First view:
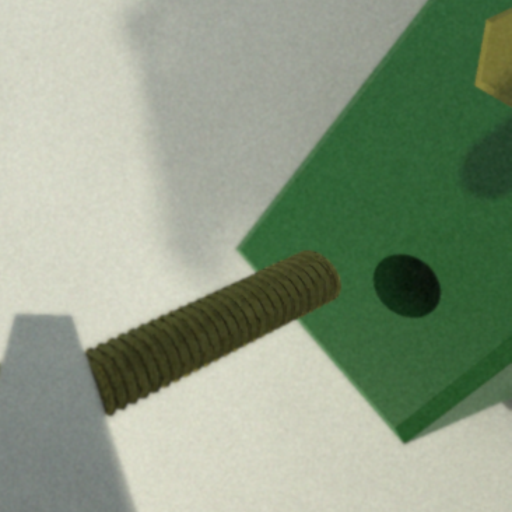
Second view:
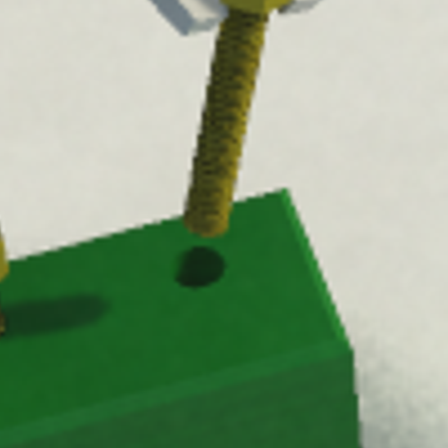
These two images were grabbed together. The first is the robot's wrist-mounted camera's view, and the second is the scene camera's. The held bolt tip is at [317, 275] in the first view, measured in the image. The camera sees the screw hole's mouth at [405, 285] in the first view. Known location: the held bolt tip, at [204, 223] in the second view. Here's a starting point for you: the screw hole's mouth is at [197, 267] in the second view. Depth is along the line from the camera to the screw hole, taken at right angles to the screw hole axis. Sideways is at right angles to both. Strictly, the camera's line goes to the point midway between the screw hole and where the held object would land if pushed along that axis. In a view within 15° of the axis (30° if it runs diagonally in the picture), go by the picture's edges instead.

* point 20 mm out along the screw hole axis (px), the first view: [298, 304]
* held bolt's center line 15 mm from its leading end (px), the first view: [216, 324]
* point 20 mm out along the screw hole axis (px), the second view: [185, 161]
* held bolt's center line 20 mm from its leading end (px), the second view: [228, 99]
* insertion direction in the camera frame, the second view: [0.00, 0.72, 0.69]
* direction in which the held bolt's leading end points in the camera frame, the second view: [-0.22, 0.82, 0.54]
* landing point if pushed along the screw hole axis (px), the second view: [211, 284]
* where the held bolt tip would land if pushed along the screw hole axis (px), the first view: [375, 267]
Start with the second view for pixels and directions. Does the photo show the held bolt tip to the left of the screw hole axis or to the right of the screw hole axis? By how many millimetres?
right, 1.5 mm
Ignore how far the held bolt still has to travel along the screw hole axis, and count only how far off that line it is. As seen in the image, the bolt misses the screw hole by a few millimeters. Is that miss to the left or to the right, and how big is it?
To the right, 1.5 mm
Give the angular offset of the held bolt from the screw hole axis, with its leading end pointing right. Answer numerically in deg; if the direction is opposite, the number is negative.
-14
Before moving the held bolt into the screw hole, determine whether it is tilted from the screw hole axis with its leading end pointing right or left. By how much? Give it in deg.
left, 14°
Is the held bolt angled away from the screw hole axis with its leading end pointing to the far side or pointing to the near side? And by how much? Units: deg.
near side, 8°
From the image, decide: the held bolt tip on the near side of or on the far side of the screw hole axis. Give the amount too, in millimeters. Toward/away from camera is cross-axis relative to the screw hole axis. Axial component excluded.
near side, 3.3 mm
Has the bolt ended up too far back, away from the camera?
No
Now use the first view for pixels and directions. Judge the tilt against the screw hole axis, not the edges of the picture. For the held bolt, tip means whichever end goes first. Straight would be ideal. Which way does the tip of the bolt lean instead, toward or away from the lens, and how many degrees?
Toward the lens, 10°
